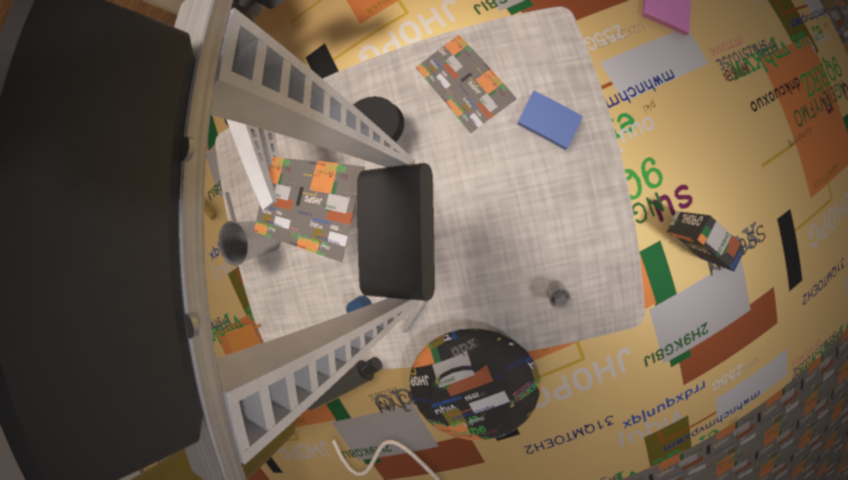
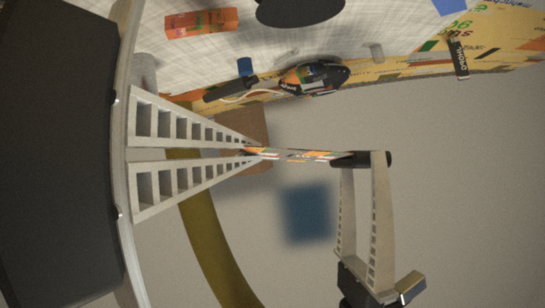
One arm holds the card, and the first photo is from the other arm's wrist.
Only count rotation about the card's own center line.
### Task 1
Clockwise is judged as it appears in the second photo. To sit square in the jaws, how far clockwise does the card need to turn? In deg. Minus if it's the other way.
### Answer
10
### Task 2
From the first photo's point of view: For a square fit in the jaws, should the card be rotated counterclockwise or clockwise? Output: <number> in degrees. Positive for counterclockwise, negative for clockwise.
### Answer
10
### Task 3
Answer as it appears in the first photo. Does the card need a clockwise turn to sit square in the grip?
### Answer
No
